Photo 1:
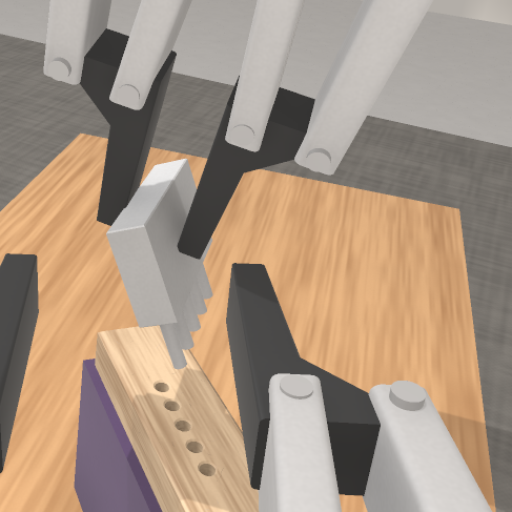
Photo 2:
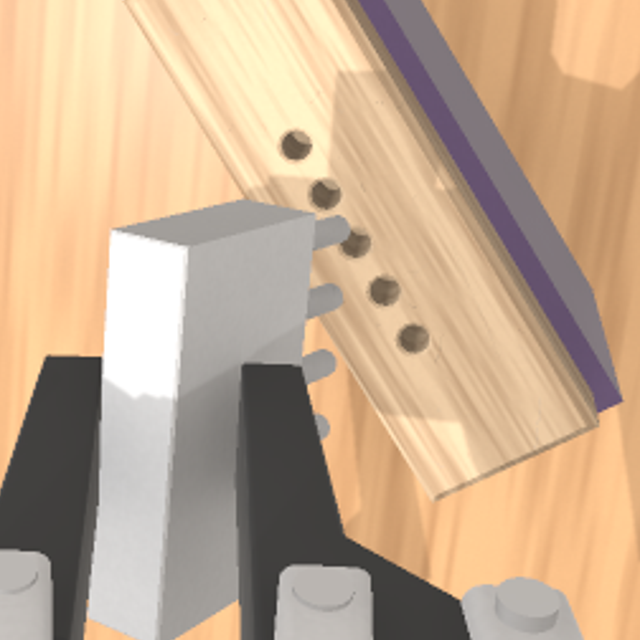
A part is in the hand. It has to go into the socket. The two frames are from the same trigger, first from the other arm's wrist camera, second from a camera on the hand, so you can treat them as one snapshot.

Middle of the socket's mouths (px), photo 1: x=183, y=424
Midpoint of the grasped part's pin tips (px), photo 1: x=194, y=328
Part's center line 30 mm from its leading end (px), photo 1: x=159, y=219
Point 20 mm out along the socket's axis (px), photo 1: x=192, y=367
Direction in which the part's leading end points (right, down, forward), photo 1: [0.32, 0.90, 0.30]
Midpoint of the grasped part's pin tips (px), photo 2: x=324, y=362
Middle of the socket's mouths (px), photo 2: x=355, y=244
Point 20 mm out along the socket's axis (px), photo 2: x=343, y=283
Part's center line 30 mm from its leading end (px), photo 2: x=176, y=425
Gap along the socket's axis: 36.2 mm
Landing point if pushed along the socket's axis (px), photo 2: x=349, y=277
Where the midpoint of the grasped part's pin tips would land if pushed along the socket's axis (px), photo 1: x=178, y=436
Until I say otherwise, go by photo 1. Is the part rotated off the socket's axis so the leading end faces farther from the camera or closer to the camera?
Closer
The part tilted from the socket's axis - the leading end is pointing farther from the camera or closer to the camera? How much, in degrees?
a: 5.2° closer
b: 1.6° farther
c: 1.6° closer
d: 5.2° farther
a
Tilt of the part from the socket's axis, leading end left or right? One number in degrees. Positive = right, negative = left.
23.8
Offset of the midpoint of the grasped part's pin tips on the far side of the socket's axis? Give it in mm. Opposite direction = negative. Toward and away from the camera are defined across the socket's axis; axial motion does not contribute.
-4.9
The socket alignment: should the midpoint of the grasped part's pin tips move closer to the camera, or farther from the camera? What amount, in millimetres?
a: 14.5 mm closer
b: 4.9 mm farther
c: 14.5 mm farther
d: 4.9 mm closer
b
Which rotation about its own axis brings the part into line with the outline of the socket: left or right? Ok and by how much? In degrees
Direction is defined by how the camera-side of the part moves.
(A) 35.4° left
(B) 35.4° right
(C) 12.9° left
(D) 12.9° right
B
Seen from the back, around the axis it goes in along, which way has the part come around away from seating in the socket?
Clockwise
